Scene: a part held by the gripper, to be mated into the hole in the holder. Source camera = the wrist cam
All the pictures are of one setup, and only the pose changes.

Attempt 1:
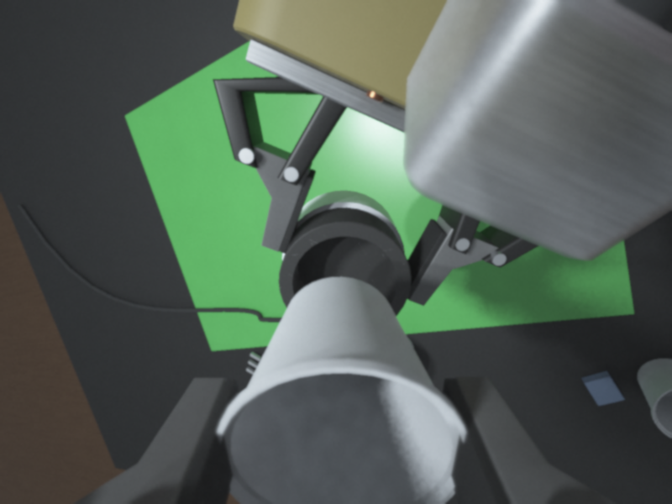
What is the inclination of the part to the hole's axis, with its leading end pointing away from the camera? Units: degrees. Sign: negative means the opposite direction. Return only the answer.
0.0
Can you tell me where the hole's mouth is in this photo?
(344, 285)

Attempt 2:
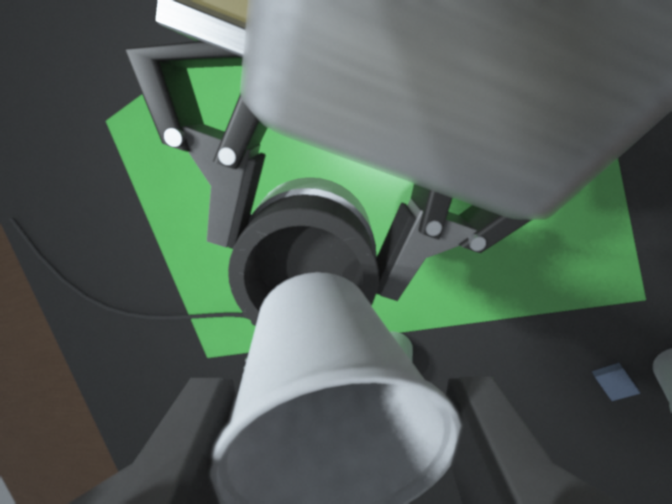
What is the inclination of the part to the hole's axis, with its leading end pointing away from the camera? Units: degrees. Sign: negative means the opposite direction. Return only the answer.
-2.6
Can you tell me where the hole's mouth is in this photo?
(303, 282)

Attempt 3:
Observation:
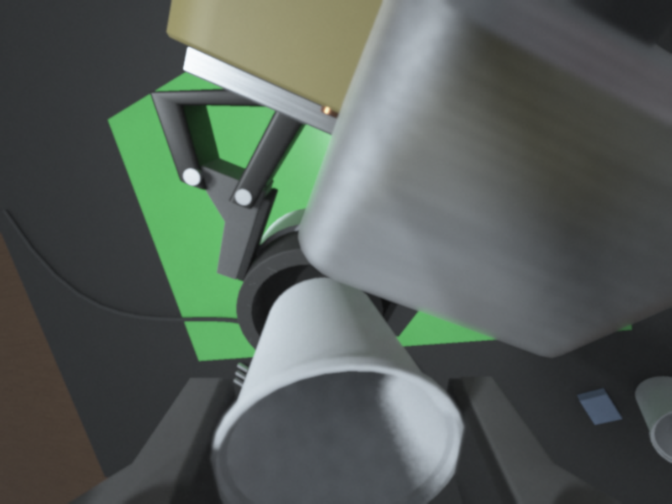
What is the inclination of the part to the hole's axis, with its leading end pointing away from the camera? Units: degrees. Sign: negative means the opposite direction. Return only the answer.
1.2
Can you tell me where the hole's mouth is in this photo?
(309, 316)

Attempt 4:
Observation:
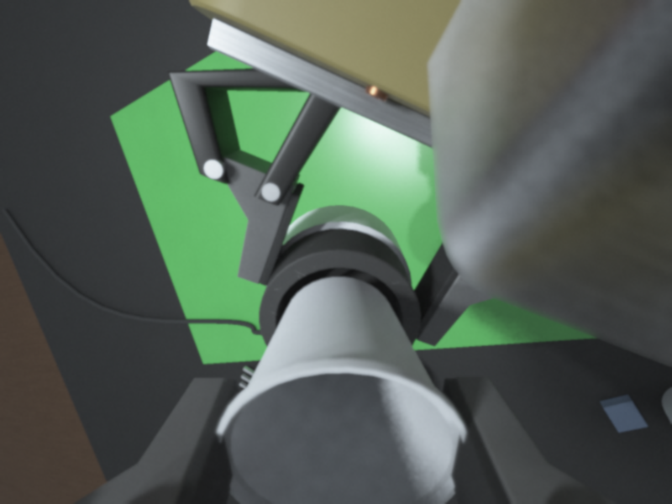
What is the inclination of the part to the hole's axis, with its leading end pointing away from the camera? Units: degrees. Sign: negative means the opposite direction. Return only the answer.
0.0
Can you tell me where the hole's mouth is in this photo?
(339, 324)

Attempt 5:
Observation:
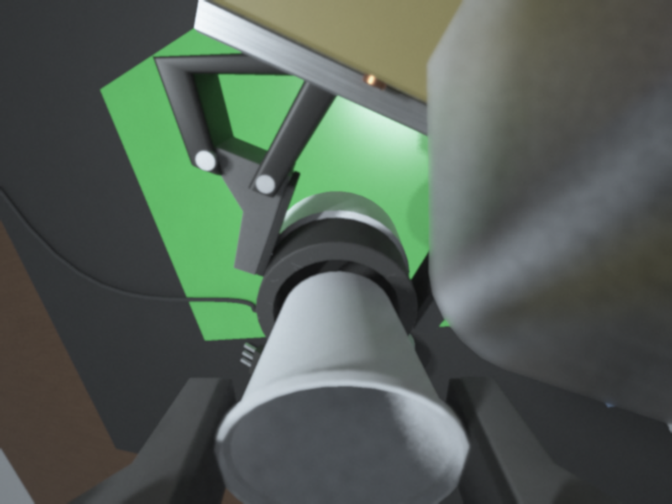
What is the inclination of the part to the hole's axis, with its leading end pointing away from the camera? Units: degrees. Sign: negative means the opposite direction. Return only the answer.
0.0
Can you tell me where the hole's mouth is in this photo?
(336, 314)

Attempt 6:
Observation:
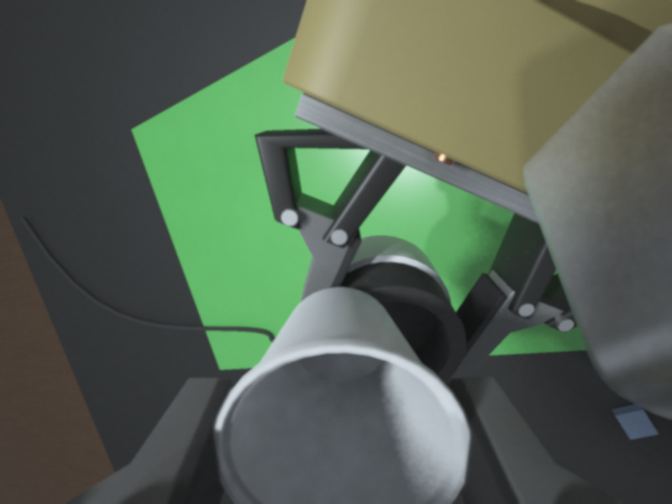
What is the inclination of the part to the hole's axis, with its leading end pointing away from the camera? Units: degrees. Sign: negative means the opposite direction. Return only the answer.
8.0
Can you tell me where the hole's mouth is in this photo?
(391, 351)

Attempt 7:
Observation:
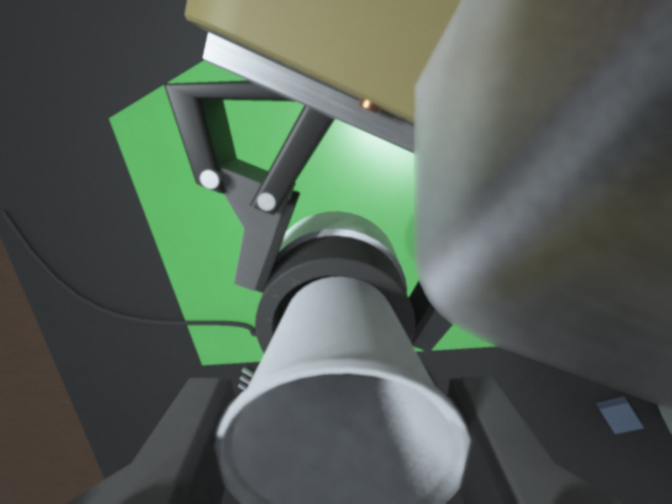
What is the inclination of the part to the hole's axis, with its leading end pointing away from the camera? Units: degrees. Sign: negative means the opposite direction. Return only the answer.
-0.1
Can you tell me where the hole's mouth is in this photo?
(334, 331)

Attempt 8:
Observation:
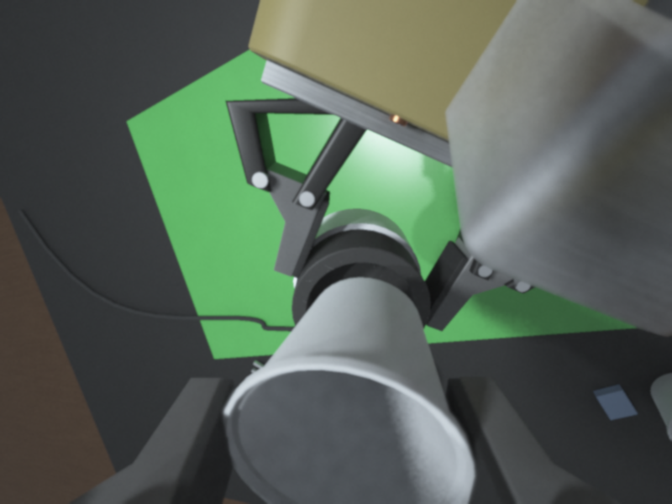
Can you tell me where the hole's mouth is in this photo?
(360, 311)
